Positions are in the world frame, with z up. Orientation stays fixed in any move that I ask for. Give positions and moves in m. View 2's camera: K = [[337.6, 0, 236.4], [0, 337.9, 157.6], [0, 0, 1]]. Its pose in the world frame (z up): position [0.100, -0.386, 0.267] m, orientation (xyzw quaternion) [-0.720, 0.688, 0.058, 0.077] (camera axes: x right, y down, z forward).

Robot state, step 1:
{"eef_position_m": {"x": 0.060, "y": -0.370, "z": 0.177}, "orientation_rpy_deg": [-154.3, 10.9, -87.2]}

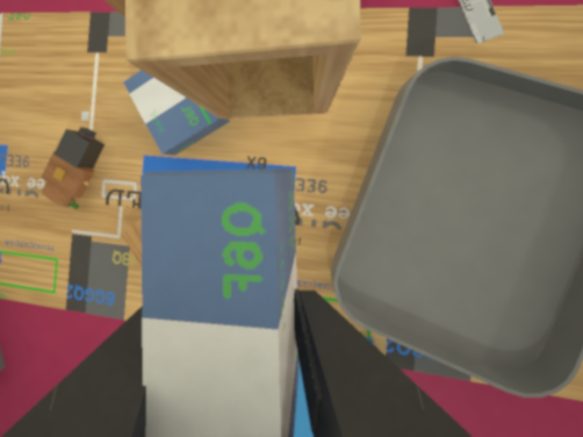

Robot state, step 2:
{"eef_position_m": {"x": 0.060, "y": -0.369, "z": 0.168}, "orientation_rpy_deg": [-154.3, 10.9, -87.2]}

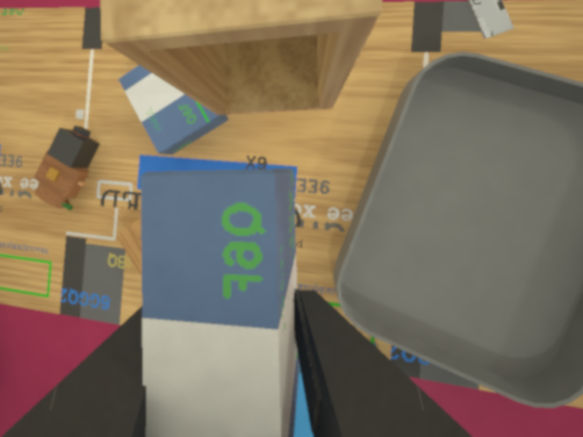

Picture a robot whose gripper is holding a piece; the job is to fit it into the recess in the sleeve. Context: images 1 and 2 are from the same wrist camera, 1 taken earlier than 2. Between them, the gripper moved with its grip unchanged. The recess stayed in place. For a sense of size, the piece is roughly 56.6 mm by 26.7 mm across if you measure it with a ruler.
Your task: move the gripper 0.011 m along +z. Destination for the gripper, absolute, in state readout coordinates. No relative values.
{"x": 0.060, "y": -0.369, "z": 0.179}
